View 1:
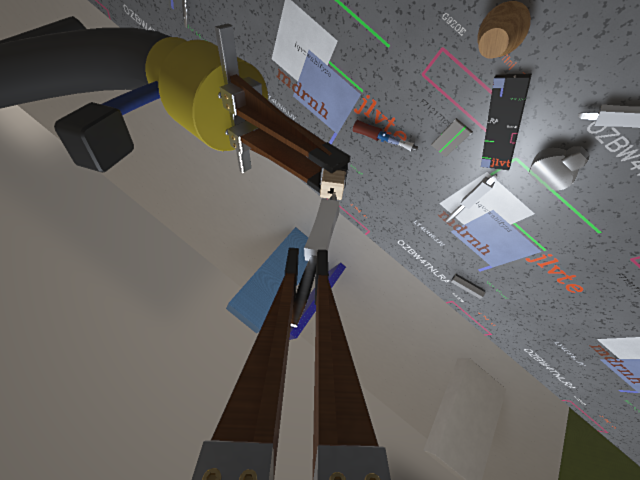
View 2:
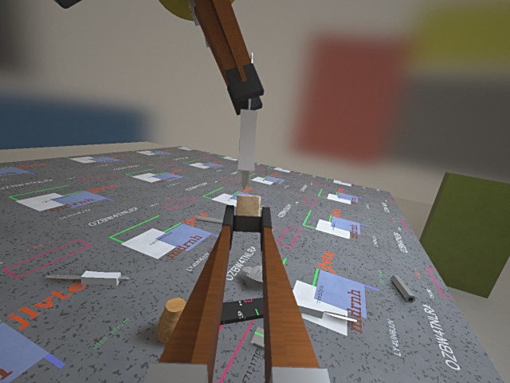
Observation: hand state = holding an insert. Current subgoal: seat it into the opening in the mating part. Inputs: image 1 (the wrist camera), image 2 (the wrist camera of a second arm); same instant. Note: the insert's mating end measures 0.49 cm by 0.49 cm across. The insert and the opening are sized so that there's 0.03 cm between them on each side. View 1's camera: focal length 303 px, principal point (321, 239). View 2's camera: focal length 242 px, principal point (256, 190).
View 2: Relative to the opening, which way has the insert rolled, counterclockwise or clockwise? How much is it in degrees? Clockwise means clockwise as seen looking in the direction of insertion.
Can't tell exactly from this view: somewhere between 19° clockwise and 15° counterclockwise. A closer look or another angle would help.

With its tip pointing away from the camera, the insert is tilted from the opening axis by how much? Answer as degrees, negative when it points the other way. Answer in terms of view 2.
7

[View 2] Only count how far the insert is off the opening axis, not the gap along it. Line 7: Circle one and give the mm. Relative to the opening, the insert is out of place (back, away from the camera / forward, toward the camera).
Back, away from the camera, 2 mm

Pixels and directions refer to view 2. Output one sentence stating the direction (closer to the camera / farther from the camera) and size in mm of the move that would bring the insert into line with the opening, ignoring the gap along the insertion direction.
Move it 2 mm closer to the camera.

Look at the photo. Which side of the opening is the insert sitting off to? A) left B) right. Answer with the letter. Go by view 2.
A
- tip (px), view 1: (334, 193)
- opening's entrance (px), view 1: (331, 190)
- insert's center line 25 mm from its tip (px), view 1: (326, 220)
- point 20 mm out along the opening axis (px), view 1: (329, 211)
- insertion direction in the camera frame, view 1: [0.11, -0.77, 0.62]
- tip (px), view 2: (244, 188)
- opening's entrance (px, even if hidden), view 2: (248, 197)
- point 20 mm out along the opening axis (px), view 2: (250, 169)
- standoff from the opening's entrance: 6 mm
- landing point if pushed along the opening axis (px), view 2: (244, 197)
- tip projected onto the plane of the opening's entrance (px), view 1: (335, 187)
